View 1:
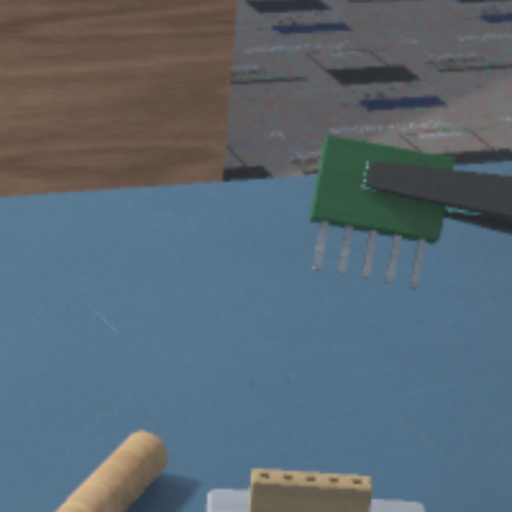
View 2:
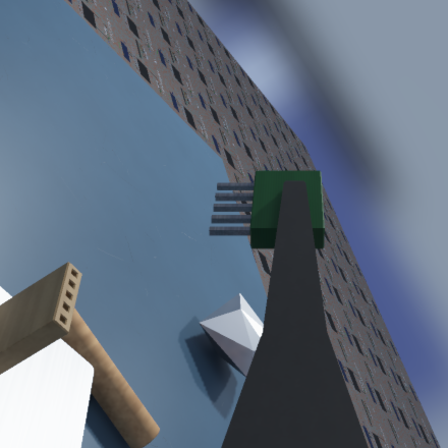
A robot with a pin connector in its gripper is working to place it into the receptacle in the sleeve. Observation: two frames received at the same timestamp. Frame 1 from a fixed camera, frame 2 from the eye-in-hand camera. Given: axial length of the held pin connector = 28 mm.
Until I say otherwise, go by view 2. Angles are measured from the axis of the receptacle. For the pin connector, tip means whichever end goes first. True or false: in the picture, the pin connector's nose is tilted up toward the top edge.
True
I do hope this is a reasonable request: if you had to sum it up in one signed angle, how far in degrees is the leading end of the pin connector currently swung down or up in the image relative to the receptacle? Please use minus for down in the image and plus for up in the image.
+32°
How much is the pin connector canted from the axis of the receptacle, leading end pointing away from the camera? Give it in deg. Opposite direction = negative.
-9
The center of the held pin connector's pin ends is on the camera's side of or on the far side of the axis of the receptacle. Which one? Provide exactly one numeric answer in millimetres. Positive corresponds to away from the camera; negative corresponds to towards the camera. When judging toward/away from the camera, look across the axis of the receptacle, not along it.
-6.1
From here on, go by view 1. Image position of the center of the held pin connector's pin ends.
(364, 278)
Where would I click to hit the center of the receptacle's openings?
(312, 478)
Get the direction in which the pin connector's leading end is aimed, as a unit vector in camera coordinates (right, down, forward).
[-0.19, 0.98, -0.04]
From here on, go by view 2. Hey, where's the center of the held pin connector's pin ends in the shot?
(213, 207)
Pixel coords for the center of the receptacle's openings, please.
(69, 295)
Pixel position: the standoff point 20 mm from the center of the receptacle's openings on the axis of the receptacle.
(127, 259)
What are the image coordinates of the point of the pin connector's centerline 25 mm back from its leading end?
(312, 207)
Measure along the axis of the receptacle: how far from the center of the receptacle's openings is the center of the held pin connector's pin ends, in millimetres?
50.0 mm
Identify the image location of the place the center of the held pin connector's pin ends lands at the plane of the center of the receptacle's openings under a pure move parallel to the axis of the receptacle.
(59, 302)
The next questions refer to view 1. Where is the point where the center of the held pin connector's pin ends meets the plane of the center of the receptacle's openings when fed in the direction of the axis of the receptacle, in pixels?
(338, 485)
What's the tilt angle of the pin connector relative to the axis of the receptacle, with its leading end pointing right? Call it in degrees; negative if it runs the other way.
-3
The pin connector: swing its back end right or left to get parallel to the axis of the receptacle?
Left
